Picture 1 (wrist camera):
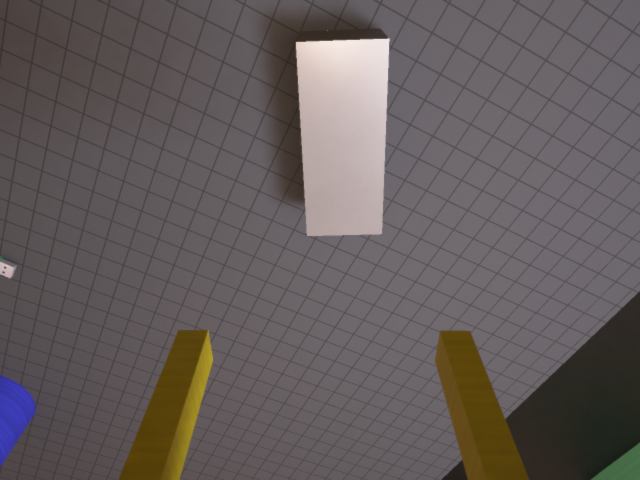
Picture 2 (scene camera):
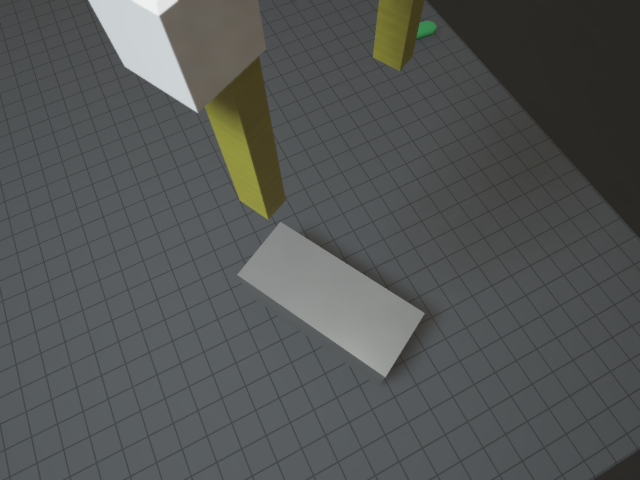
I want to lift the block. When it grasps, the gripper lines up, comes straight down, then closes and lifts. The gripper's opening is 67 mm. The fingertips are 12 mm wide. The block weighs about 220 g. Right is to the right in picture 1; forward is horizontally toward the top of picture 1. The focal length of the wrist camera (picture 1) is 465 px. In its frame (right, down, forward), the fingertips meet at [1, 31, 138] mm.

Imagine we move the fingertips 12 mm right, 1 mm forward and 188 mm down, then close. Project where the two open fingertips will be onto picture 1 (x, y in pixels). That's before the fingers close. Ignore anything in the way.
[290, 136] and [394, 136]

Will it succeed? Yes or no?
Yes

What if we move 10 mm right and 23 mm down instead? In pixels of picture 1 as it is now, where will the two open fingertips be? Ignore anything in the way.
[255, 295] and [452, 296]

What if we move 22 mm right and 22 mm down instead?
[289, 297] and [487, 297]

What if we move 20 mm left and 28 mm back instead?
[161, 407] and [364, 408]

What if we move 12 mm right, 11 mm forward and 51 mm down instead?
[266, 229] and [443, 229]
